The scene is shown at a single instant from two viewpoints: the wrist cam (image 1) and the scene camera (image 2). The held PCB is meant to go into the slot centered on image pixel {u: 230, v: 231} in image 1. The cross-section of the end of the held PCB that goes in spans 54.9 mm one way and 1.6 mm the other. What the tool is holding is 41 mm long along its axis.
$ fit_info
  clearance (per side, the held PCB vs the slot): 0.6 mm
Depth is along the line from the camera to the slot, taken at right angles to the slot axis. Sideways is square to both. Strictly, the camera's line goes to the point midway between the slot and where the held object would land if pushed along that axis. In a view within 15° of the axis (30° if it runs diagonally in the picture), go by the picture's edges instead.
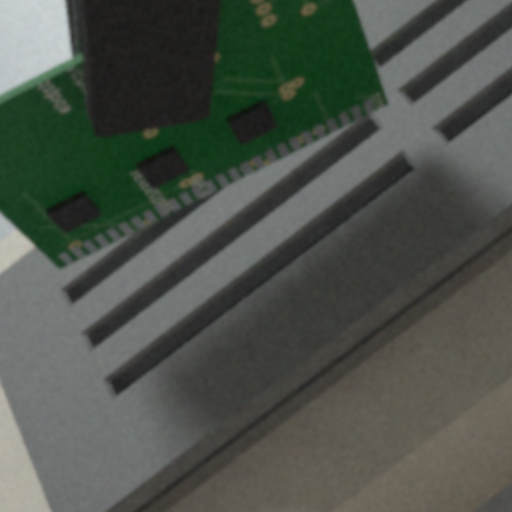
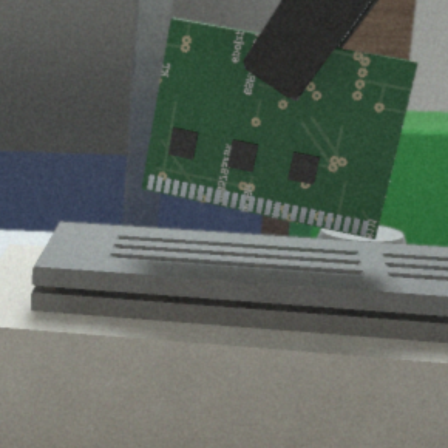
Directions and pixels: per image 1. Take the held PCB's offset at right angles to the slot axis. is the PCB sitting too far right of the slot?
yes

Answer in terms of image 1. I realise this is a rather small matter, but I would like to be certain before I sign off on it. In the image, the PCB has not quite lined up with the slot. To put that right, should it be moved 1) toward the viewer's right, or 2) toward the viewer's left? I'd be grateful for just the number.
2

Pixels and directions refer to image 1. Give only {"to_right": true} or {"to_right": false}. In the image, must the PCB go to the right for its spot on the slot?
{"to_right": false}

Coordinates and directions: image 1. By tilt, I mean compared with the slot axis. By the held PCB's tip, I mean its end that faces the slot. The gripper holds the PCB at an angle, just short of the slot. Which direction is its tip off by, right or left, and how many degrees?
Left, 5 degrees

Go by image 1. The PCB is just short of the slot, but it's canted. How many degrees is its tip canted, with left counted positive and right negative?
+5°

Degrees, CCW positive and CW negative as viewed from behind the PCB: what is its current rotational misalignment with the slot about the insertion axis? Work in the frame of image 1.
-9°

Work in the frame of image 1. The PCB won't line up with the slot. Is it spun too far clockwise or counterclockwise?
It's spun 9° too far clockwise.

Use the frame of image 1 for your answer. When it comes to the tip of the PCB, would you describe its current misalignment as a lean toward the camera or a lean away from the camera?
Away
